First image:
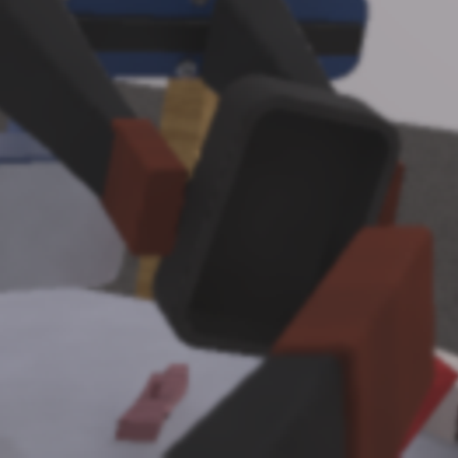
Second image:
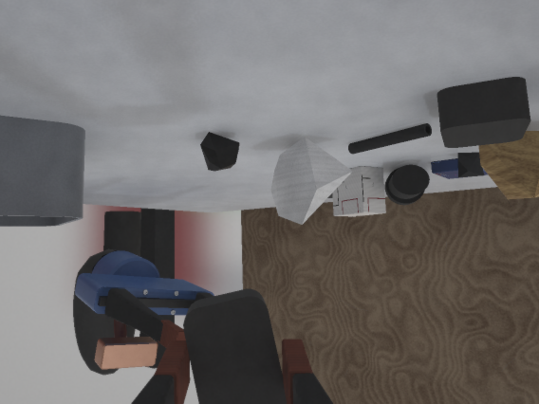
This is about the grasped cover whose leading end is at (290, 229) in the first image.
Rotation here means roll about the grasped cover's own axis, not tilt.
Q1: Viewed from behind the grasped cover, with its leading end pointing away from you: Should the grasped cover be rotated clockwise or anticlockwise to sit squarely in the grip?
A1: Clockwise
